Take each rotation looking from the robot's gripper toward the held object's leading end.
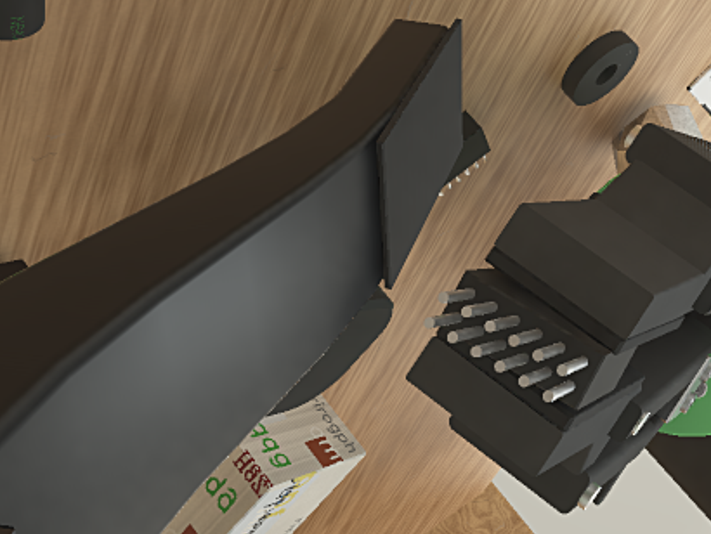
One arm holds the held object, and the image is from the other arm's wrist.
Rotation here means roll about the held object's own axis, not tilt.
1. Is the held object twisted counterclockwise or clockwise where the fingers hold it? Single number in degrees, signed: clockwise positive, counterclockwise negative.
5.0
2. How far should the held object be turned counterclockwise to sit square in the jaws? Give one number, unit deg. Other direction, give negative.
5.0
